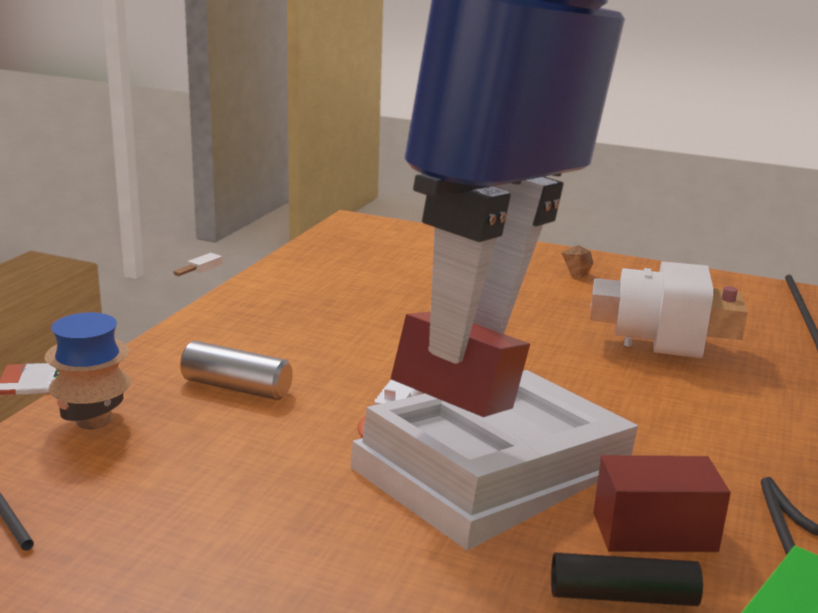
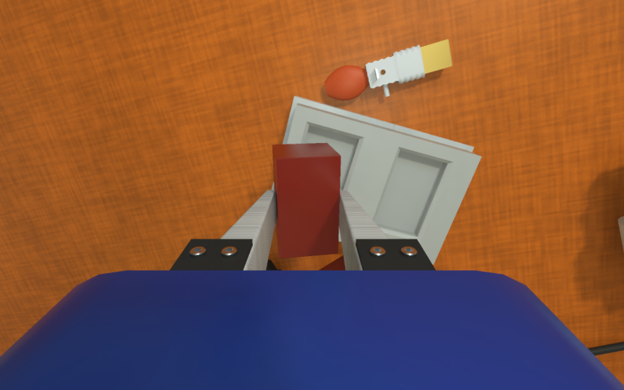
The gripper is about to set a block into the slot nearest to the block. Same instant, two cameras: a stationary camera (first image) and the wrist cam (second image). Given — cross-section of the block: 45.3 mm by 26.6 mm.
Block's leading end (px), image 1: (451, 394)
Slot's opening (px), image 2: (322, 173)
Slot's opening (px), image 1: (454, 426)
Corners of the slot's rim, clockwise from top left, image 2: (309, 126), (359, 139), (335, 217), (288, 205)
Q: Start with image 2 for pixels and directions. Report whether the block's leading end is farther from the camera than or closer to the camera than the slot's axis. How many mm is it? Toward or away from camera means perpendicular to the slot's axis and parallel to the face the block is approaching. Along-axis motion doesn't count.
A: Farther, 2.2 mm
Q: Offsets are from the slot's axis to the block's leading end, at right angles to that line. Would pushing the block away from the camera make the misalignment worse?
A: Yes
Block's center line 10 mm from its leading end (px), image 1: (457, 371)
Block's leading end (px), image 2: (300, 188)
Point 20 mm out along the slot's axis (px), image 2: (323, 184)
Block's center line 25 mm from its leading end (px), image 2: (307, 206)
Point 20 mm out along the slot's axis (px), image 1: (461, 384)
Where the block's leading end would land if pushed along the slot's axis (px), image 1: (444, 436)
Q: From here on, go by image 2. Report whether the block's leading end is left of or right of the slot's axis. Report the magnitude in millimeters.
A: Left, 11.7 mm
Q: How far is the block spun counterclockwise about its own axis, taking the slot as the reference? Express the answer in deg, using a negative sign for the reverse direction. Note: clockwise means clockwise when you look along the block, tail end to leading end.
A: 15
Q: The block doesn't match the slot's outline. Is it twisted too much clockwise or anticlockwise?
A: anticlockwise
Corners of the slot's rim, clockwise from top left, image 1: (395, 411), (442, 399), (516, 442), (469, 456)
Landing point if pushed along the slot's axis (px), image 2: (301, 177)
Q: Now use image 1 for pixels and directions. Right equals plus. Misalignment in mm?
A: -3.6 mm
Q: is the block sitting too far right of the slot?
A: no
